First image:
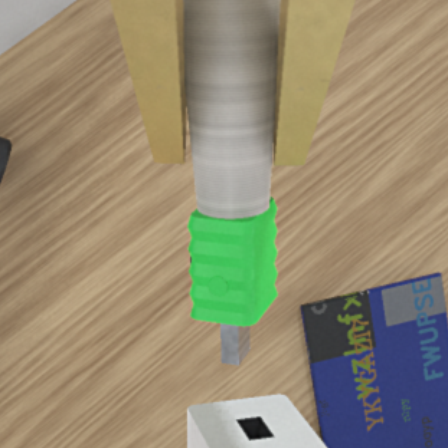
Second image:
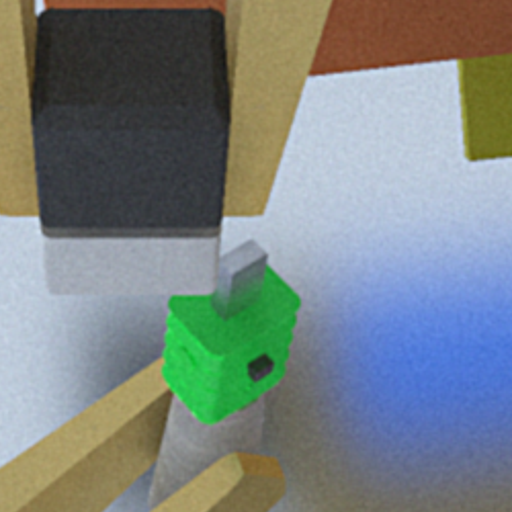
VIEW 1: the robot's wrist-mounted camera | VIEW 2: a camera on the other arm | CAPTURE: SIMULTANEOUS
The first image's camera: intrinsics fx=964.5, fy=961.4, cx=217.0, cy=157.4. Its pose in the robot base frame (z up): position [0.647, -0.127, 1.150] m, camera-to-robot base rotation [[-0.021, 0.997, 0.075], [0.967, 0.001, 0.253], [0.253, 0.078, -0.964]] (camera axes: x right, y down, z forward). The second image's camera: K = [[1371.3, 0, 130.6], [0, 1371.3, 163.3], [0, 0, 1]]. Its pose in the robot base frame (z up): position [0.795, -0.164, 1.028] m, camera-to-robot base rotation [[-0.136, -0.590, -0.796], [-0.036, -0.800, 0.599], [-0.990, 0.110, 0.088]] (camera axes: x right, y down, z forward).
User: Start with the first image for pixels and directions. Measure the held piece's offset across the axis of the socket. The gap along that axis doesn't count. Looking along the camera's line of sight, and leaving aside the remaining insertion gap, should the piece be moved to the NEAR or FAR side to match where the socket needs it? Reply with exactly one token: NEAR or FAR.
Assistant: NEAR
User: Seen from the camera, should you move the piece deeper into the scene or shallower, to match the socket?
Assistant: Shallower
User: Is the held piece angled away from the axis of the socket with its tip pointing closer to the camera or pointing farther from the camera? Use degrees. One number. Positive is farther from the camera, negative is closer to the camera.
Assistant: +3
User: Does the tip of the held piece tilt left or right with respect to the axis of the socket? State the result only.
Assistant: right
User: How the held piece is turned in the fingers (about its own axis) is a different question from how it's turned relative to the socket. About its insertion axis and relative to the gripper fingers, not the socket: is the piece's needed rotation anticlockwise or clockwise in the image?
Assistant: anticlockwise
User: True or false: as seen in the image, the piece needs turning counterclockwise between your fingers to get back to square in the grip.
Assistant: True
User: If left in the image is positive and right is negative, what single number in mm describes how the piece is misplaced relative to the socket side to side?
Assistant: +2.6 mm
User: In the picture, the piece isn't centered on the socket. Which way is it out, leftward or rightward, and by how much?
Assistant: Leftward, 2.6 mm
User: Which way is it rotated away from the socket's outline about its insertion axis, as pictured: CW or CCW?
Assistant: CW
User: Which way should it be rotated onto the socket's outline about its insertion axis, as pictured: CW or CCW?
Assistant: CCW
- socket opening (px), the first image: [254, 428]
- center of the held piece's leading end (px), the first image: [236, 356]
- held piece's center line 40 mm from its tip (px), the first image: [230, 57]
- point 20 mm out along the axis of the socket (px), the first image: [258, 273]
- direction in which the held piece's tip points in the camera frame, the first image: [0.02, 0.96, 0.27]
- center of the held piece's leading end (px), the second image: [242, 256]
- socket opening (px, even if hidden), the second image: [131, 234]
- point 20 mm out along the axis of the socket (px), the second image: [131, 348]
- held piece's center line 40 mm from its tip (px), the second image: [207, 466]
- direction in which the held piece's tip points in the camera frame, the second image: [0.04, -0.67, -0.74]
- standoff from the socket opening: 4.6 mm
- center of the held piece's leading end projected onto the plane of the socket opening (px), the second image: [245, 227]
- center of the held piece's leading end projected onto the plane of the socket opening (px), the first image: [235, 389]
